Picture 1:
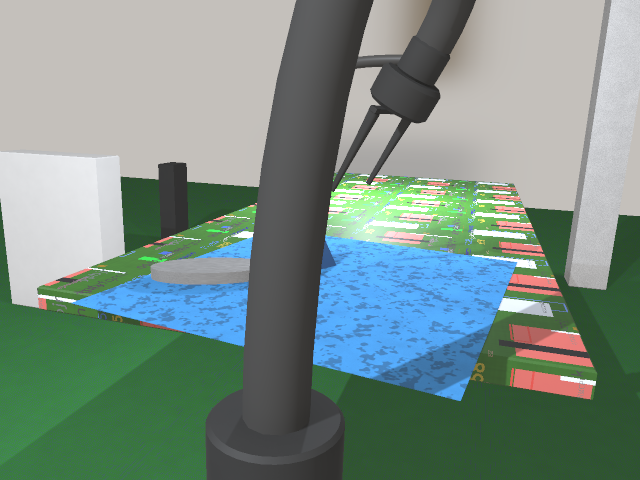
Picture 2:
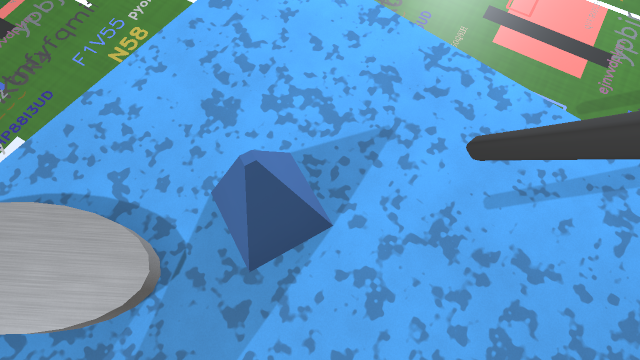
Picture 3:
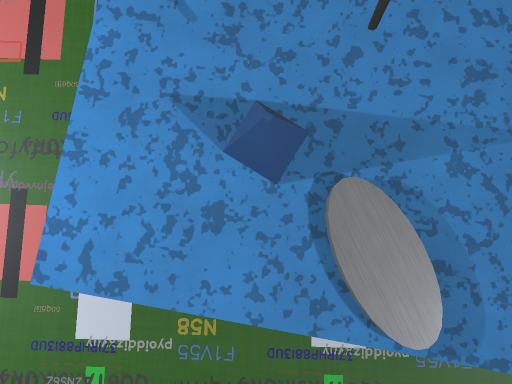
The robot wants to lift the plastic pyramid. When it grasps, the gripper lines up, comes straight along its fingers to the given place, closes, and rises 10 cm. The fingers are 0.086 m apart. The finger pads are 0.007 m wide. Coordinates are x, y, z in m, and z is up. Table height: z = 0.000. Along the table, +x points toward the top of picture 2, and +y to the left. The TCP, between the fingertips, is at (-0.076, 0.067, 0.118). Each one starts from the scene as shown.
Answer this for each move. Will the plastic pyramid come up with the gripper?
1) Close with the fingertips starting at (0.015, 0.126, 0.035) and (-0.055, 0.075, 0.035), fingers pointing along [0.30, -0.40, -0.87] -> Yes
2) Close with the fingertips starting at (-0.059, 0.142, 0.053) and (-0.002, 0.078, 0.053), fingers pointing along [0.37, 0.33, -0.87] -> Yes
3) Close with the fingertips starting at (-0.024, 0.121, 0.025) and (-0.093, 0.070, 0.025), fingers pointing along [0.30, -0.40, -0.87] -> No
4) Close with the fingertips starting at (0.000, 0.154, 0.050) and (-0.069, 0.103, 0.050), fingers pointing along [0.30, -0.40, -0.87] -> No
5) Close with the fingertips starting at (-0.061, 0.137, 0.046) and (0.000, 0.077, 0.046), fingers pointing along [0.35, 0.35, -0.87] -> Yes
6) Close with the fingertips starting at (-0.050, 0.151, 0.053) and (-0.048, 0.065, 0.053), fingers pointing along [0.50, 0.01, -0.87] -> No
